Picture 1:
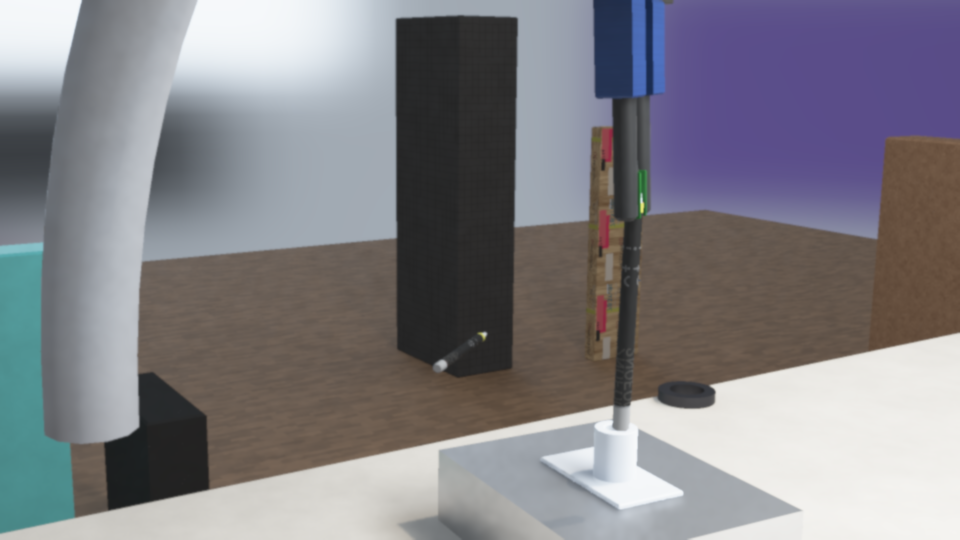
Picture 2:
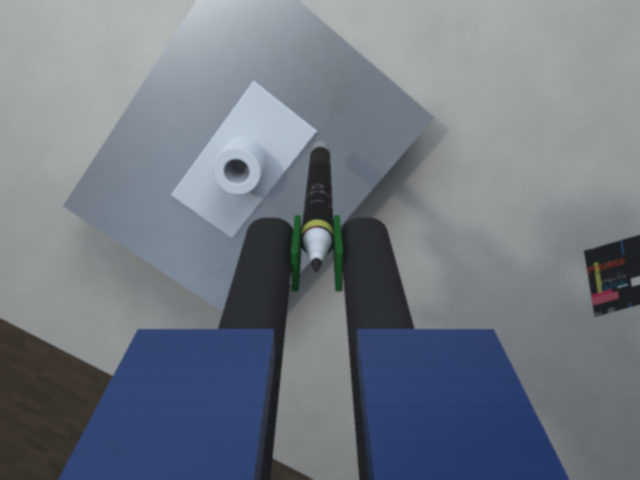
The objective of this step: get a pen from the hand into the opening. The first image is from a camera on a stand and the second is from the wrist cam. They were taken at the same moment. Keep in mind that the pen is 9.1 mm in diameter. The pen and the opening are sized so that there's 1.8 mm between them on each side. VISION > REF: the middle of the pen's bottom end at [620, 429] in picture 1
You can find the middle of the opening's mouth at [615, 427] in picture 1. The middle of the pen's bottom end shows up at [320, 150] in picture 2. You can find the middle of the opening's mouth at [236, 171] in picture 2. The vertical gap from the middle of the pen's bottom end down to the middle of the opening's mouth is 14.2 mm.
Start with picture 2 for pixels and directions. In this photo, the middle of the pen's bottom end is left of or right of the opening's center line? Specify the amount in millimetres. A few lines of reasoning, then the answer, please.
Leading end at [320, 150], opening at [236, 171]
Gap along the axis ≈ 14.2 mm
Pushed straight in, it lands at [320, 143]
Its miss has a component of 84.7 px right
Scale that way ≈ 2.01 px/mm
Offset = 84.7 / 2.01 = 42.1 mm
Answer: 42.1 mm right
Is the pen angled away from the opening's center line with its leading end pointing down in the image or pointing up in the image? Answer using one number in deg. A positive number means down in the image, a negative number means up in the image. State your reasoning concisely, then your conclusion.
Leading end at [320, 150]
50 mm back along its center line: [319, 176]
If it were straight, that would be at [320, 179]
The difference has a component of 2.8 px up in the image
At about 2.53 px/mm, that's 2.8 / 2.53 = 1.1 mm
Its rear end leans asin(1.1 / 50) = 1° that way, so its leading end points down in the image
Answer: 1
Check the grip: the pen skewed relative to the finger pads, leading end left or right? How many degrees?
0 deg
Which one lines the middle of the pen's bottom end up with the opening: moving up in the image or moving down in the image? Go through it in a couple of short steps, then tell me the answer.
Leading end at [320, 150], opening at [236, 171]
Gap along the axis ≈ 14.2 mm
Pushed straight in, it lands at [320, 143]
Its miss has a component of 28.1 px up in the image
Scale that way ≈ 1.98 px/mm
Offset = 28.1 / 1.98 = 14.2 mm
Answer: down
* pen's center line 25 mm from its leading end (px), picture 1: [623, 383]
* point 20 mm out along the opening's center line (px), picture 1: [617, 393]
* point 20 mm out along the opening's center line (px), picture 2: [230, 183]
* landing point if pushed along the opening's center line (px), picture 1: [619, 455]
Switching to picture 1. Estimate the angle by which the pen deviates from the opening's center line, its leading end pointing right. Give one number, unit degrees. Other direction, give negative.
-1
